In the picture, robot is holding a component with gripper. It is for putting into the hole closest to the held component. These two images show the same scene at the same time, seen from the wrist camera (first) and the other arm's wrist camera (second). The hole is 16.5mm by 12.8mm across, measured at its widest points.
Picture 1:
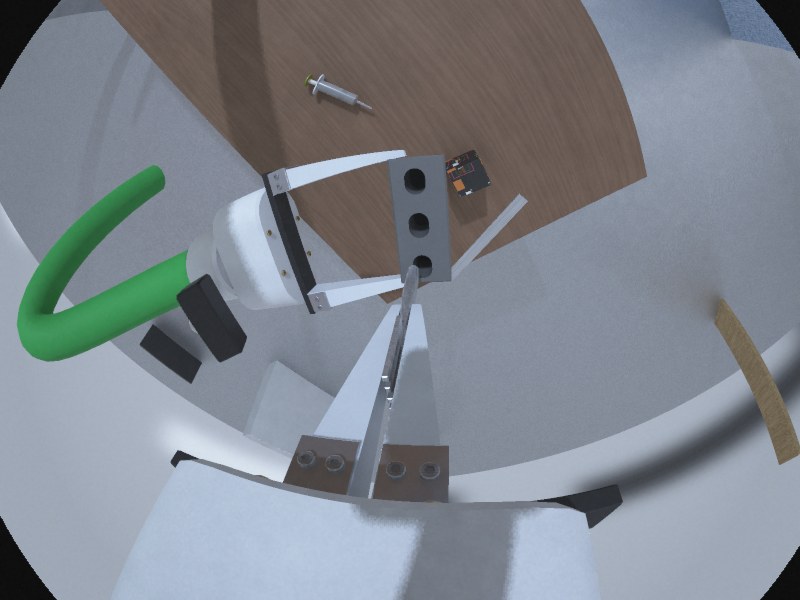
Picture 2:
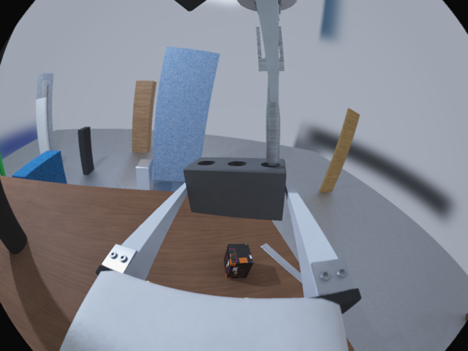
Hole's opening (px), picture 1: [422, 266]
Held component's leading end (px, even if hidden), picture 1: [414, 270]
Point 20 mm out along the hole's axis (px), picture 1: [420, 279]
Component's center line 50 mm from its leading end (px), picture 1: [406, 307]
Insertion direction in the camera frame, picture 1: [0.10, -0.48, 0.87]
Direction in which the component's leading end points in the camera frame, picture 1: [0.10, -0.48, 0.87]
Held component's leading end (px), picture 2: [272, 164]
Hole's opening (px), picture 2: [270, 164]
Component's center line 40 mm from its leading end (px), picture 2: [272, 113]
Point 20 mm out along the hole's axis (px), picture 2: [271, 140]
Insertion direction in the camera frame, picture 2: [0.04, 0.92, 0.38]
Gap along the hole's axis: 1.7 mm
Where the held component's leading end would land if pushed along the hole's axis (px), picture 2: [272, 166]
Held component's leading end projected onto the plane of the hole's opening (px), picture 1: [414, 269]
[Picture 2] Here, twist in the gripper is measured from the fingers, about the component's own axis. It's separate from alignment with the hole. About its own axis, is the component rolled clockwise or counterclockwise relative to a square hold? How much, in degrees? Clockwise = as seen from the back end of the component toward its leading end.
Counterclockwise, 2 degrees
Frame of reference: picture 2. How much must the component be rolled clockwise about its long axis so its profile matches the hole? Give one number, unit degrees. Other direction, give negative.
1
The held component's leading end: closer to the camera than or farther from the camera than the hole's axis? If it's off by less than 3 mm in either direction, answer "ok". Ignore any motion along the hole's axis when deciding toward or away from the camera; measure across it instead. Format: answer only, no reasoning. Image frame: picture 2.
Closer
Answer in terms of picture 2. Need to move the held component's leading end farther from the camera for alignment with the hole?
Yes
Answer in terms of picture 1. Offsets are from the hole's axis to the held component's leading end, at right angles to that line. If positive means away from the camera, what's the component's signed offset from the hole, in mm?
+2.8 mm
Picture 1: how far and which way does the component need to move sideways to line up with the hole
5.1 mm right
